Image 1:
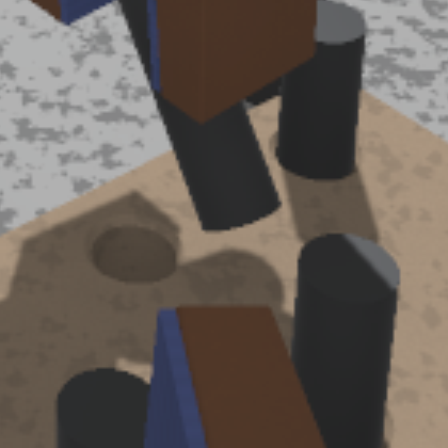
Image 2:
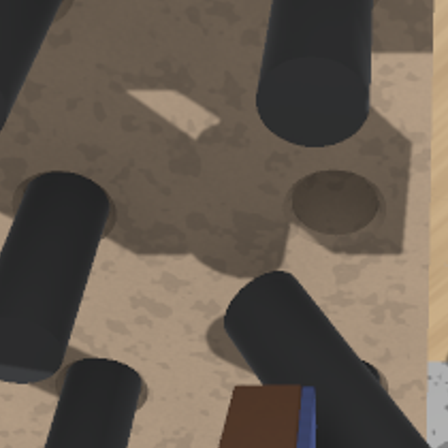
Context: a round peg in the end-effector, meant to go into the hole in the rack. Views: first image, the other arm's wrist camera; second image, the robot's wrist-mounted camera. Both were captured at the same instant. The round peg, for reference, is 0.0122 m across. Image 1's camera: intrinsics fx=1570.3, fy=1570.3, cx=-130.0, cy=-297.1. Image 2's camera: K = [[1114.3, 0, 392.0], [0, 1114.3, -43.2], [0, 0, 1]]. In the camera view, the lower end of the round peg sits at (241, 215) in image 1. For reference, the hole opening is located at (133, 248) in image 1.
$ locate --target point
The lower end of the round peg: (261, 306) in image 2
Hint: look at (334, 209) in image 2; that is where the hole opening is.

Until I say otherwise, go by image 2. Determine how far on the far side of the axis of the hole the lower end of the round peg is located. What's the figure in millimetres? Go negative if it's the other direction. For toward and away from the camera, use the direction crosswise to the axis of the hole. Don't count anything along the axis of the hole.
+12

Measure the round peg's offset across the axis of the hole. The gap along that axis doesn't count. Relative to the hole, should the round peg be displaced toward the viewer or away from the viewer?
Toward the viewer

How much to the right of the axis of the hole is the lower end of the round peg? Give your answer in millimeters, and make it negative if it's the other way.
-9

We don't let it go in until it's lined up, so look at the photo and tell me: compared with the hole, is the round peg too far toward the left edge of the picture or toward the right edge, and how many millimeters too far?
Toward the left edge, 9 mm

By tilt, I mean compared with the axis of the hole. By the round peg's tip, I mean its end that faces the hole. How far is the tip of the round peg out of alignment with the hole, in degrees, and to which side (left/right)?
34.3 degrees, left

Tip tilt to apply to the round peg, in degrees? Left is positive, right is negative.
-34.3°

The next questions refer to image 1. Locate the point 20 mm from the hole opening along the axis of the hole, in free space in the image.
(137, 138)

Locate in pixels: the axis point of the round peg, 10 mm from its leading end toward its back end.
(216, 149)

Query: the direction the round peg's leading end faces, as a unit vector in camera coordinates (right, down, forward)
[0.33, 0.93, -0.14]

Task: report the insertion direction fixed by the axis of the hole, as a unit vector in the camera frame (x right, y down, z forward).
[0.04, 0.93, 0.38]

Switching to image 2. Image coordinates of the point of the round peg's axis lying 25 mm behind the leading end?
(357, 433)

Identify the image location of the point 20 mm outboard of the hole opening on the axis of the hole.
(327, 319)

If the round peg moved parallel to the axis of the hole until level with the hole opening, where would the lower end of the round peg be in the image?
(267, 266)

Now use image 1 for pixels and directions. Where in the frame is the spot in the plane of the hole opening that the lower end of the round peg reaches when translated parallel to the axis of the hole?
(239, 257)
